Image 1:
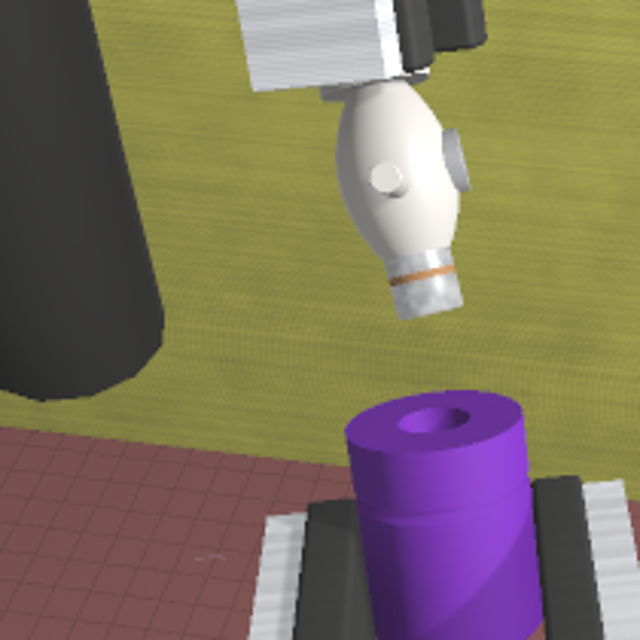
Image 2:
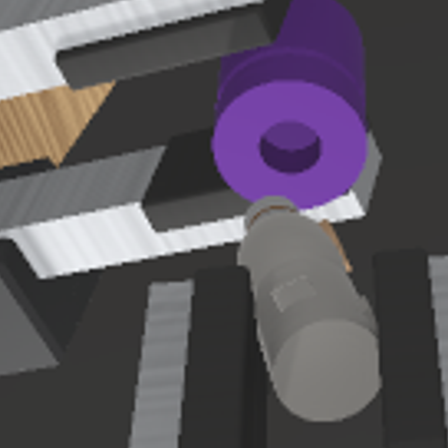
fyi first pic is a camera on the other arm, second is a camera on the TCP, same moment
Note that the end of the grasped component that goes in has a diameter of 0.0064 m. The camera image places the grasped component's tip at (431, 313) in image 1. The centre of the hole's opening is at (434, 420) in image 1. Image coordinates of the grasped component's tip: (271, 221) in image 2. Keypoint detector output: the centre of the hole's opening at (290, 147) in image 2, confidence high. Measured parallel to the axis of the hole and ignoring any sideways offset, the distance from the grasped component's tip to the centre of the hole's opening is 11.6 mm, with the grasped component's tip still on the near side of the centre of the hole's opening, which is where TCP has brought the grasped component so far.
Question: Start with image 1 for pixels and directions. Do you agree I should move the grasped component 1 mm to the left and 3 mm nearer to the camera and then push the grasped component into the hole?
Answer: No. That move goes the wrong way. Swing the grasped component's tail end 7 deg to the right and 15 deg nearer to the camera, pivoting on its tip. Move the grasped component 1 mm to the left and 3 mm further from the camera. Then guide it straight in.
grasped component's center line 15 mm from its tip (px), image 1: (393, 157)
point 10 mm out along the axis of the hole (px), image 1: (421, 323)
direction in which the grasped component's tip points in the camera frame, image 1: [0.23, 0.97, 0.13]
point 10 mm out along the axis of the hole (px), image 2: (289, 197)
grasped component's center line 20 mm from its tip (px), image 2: (301, 299)
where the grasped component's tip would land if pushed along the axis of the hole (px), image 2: (274, 162)
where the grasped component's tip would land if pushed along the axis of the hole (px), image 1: (445, 427)
